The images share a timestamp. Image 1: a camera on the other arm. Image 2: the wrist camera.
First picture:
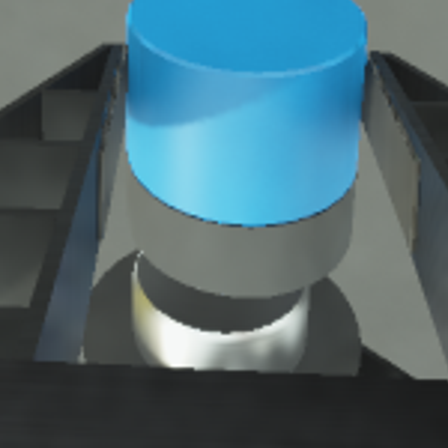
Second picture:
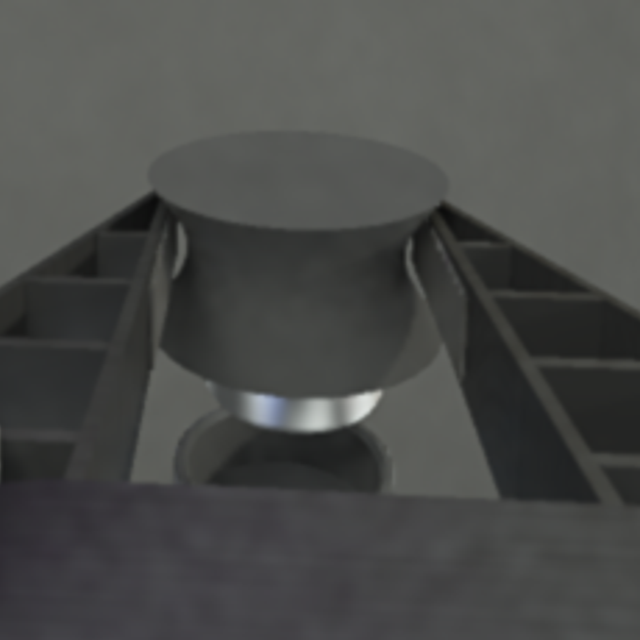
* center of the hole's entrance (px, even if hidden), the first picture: (238, 217)
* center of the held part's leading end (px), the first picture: (220, 269)
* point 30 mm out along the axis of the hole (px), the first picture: (232, 364)
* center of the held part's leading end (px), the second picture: (292, 381)
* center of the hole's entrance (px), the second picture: (283, 457)
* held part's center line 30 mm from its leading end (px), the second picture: (295, 211)
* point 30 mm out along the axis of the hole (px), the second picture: (286, 287)
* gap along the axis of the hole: 0.0120 m
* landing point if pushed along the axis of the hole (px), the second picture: (291, 447)
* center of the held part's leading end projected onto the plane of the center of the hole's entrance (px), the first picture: (222, 209)

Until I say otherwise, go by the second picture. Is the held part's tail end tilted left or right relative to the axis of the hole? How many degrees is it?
left, 0.2°

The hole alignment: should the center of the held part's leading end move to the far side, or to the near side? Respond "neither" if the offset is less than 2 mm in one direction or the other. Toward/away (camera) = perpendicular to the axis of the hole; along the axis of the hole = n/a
near side

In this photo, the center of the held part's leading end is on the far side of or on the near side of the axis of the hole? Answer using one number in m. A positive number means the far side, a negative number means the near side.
0.0029

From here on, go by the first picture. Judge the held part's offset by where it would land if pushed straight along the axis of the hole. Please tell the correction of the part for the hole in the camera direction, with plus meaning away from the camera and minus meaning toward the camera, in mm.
-1.7 mm
